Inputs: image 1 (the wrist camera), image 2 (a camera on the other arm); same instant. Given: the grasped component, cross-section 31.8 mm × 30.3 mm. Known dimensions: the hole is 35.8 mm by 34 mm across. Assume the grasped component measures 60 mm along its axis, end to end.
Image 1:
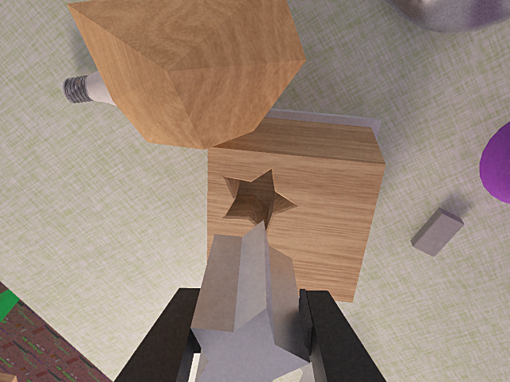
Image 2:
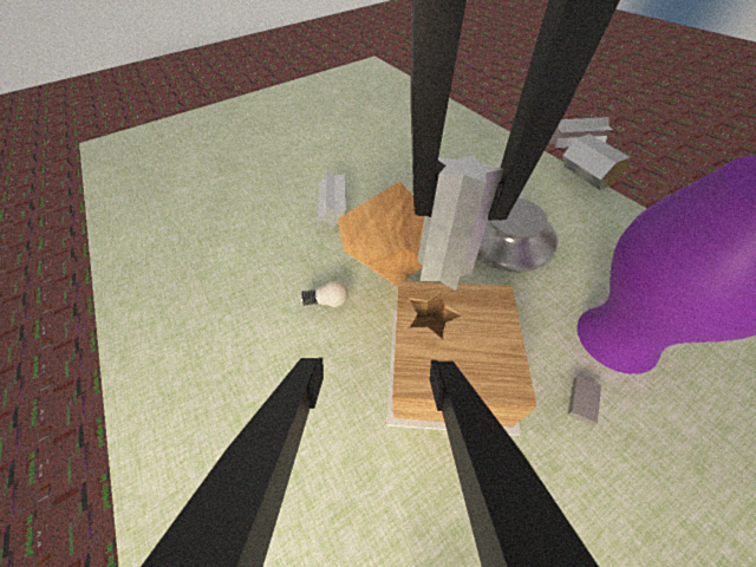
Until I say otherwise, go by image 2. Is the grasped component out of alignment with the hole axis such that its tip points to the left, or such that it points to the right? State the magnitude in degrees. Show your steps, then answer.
Tip at (442, 271)
50 mm back along its center line: (461, 188)
If it were straight, that would be at (454, 201)
The difference has a component of 5.0 px to the right
At about 2.23 px/mm, that's 5.0 / 2.23 = 2.2 mm
Its rear end leans asin(2.2 / 50) = 3° that way, so its tip points to the left
Answer: Left, 3 deg
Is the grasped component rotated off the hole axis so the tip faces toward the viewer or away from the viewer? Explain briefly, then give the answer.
If it were straight, the grasped component would be seen about 39° from end-on
It's seen about 53° from end-on
Its rear end leans 53 - 39 = 14° away from the viewer, so its tip points toward the viewer
Answer: Toward
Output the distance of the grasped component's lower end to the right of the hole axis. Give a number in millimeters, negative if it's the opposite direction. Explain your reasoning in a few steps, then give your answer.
Tip at (442, 271), hole at (432, 313)
Gap along the axis ≈ 44.7 mm
Pushed straight in, it lands at (435, 312)
Its miss has a component of 2.3 px to the right
Scale that way ≈ 1.5 px/mm
Offset = 2.3 / 1.5 = 1.5 mm
Answer: 1.5
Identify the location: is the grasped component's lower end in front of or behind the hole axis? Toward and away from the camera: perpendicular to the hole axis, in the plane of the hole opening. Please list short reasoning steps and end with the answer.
Image 2: tip at (442, 271), hole at (432, 313)
Image 1: tip at (249, 257), hole at (256, 201)
Let g be the gap along the axis, d the offset away from image 2's camera, and s the offset to the right in image 2
s ≈ 1.5 mm
In image 2 it looks 24.6 mm out along the axis: 0.53 g + 0.85 d - 0.01 s = 24.6
In image 1 it looks 22.2 mm out along the axis: 0.52 g - 0.85 d + 0.05 s = 22.2
Solving: g = 44.5 mm, d = 1.2 mm
Answer: Behind
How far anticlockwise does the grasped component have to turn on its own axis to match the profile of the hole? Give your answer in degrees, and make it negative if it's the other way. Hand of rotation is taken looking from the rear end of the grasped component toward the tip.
-3
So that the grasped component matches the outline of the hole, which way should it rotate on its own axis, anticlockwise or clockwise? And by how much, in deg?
Clockwise, 3 deg
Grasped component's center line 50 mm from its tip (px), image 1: (245, 337)
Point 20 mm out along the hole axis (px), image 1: (251, 224)
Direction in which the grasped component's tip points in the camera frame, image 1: [0.01, -0.29, 0.96]
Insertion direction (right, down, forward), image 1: [0.10, -0.49, 0.87]
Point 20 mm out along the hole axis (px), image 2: (435, 297)
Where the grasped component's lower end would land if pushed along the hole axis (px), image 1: (260, 200)
